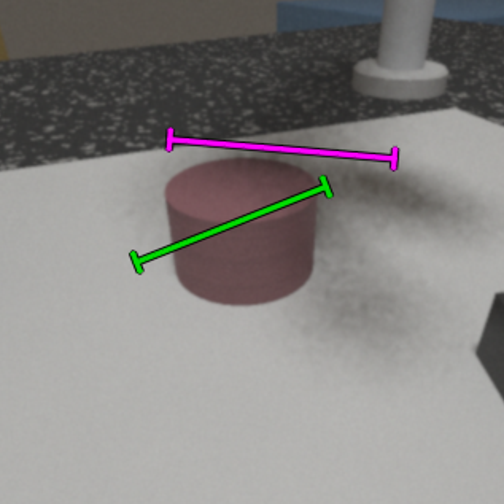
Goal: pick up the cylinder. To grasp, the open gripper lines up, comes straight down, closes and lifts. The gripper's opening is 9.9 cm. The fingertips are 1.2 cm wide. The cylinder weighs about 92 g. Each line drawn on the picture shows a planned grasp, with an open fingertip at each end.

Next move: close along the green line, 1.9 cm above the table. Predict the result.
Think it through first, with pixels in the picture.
Open fingertips: (136, 262) and (326, 186)
Way in: clear.
The fingers overlap it by 1.7 cm from their tips.
Width at the pads: 5.9 cm
Once gripped, the pads press on it head-on.
Weight: about 92 g
Center of mass: (243, 226), 0.3 cm horizontally from the middle of where it's gripped
The pads can hold that.
Answer: It's held firmly, and lifts cleanly.
